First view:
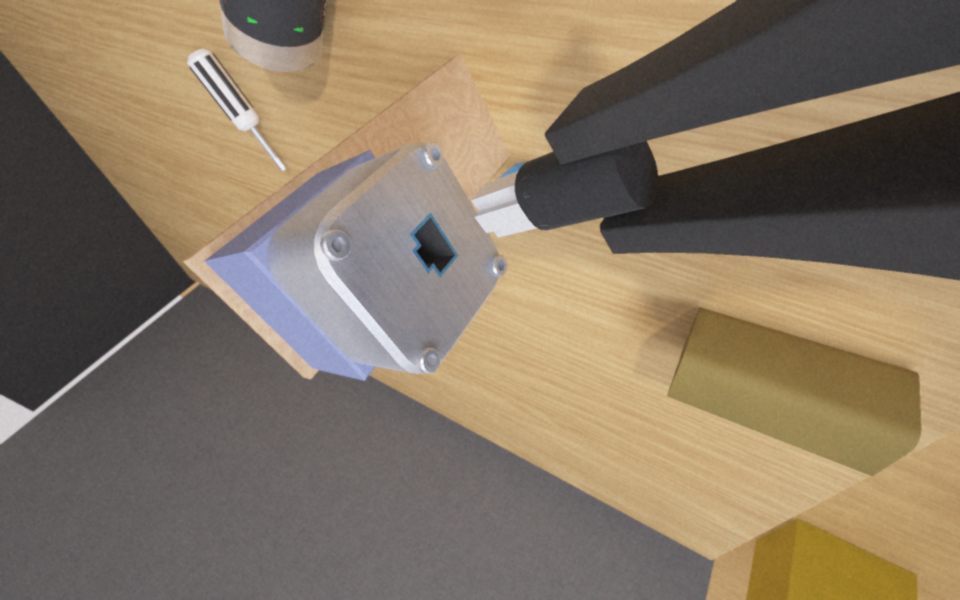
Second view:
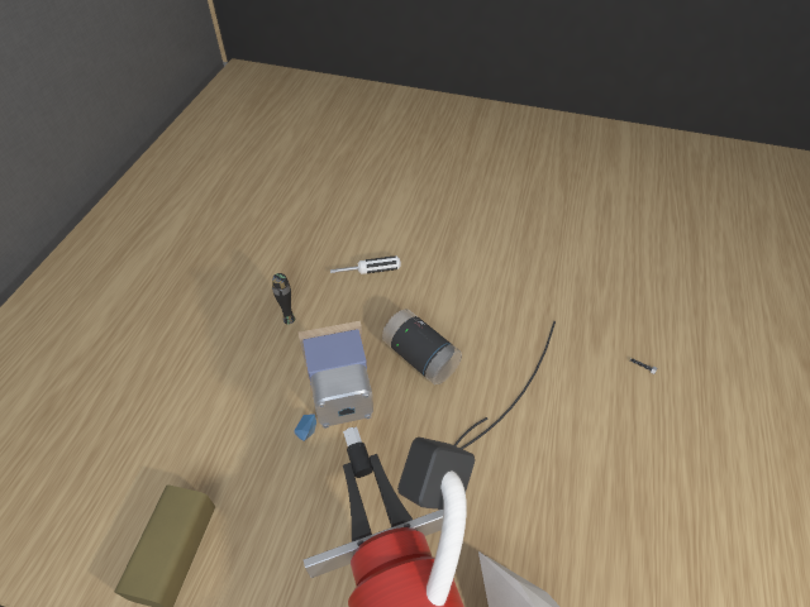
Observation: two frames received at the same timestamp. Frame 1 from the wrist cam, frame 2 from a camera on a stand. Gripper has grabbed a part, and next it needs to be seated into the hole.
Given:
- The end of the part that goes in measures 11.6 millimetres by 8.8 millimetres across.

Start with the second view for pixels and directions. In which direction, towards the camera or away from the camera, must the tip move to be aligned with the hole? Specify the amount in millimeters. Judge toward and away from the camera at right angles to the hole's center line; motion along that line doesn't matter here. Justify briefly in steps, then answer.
The second view: tip at (350, 430), hole at (346, 412)
The first view: tip at (490, 211), hole at (435, 245)
Let g be the gap along the axis, d the offset away from the second view's camera, and s the offset to the right in the second view
s ≈ -0.1 mm
In the second view it looks 15.5 mm out along the axis: 0.88 g + 0.47 d = 15.5
In the first view it looks -6.5 mm across the axis (down is positive): -0.56 d - 0.83 s = -6.5
Solving: g = 11.3 mm, d = 11.8 mm
So: Towards, 11.8 mm
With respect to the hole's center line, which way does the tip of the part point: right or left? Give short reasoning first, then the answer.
Tip at (350, 430)
30 mm back along its center line: (360, 463)
If it were straight, that would be at (357, 464)
The difference has a component of 3.9 px right
At about 1.27 px/mm, that's 3.9 / 1.27 = 3.1 mm
Its back end leans asin(3.1 / 30) = 6° that way, so its tip points left
So: Left
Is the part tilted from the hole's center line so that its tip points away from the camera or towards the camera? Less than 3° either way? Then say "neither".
neither
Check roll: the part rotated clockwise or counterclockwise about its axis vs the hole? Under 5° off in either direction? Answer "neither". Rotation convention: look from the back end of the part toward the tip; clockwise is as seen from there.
neither
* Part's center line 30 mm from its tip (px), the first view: (595, 178)
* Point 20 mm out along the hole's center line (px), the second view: (351, 434)
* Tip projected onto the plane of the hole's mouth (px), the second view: (347, 418)
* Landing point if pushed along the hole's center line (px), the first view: (459, 217)
